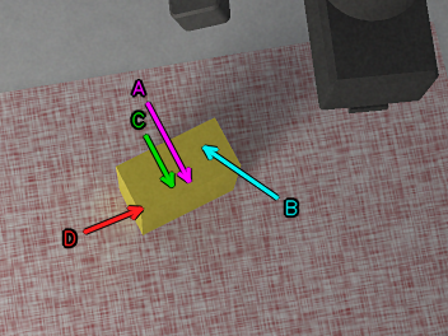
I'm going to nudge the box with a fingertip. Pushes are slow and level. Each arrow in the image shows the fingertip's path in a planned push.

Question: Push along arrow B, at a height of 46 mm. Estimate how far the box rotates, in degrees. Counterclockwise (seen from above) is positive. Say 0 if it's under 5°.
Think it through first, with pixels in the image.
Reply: The push goes from (276, 197) to (205, 147).
In the image, it goes mostly left.
The center of mass is at (177, 178).
The push's line passes above the center of mass.
Pushing left, above the center of mass, turns it counterclockwise.
Answer: 25
